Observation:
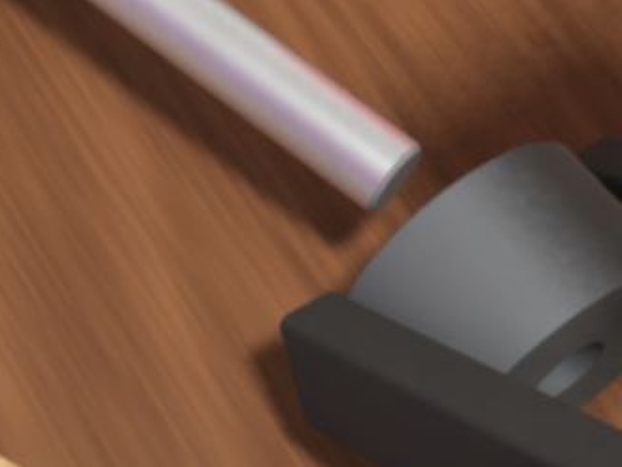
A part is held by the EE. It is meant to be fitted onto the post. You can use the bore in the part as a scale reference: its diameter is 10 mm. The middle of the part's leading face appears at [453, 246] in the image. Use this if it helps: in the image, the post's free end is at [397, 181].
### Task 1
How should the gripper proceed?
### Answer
Tilt the part's rear end 11° toward the top of the picture and 11° to the far side, pivoting on its leading end. Shift the part 2 mm toward the top of the picture and 3 mm to the near side. Then push it straight on.
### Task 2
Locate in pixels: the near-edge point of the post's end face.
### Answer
[392, 176]
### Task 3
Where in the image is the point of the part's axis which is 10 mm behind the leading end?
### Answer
[511, 310]
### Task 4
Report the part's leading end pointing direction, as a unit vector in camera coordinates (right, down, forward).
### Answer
[-0.54, -0.71, 0.46]
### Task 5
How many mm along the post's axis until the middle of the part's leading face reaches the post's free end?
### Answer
9 mm
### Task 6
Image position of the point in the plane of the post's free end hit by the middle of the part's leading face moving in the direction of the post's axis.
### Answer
[390, 198]
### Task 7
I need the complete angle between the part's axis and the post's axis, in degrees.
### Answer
15
